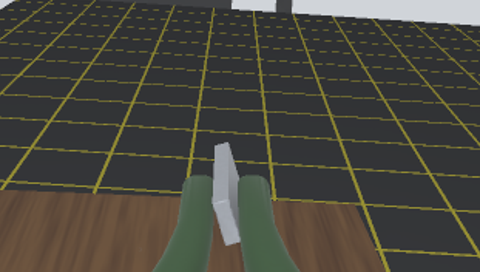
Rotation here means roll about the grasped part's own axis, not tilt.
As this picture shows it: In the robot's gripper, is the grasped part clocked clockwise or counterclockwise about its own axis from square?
counterclockwise
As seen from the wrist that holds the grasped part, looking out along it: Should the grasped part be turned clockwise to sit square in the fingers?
yes
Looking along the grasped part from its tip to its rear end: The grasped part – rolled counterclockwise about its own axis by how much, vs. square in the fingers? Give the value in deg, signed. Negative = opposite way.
-16
